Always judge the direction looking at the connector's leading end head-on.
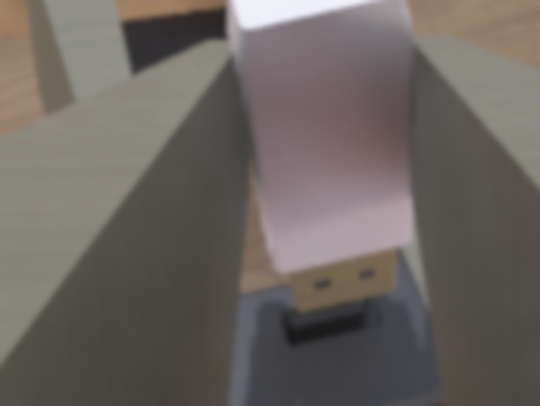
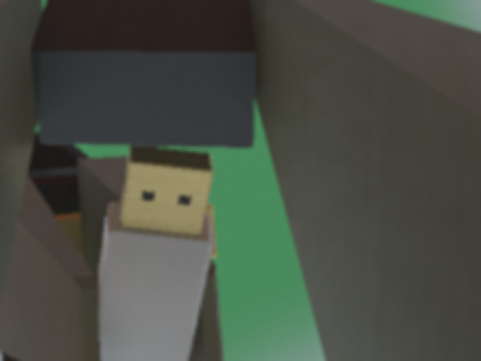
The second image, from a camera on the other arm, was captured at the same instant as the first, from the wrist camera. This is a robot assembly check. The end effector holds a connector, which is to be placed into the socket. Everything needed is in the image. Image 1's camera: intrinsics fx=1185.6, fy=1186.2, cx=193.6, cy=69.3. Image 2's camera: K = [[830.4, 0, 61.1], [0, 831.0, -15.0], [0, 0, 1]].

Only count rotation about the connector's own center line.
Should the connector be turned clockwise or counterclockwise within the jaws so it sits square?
Counterclockwise
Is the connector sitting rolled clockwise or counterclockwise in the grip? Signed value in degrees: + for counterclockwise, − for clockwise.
-13
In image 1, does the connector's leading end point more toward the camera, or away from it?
Away
